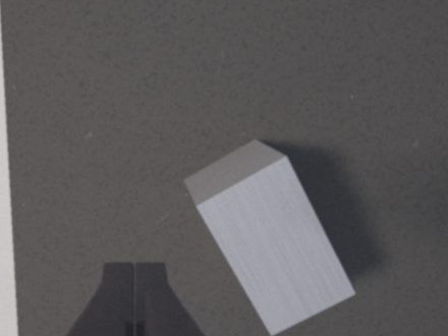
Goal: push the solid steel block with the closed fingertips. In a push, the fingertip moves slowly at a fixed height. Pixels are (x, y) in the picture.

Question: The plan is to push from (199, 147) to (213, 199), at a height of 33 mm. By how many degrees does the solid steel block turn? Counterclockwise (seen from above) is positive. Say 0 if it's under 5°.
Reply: 7
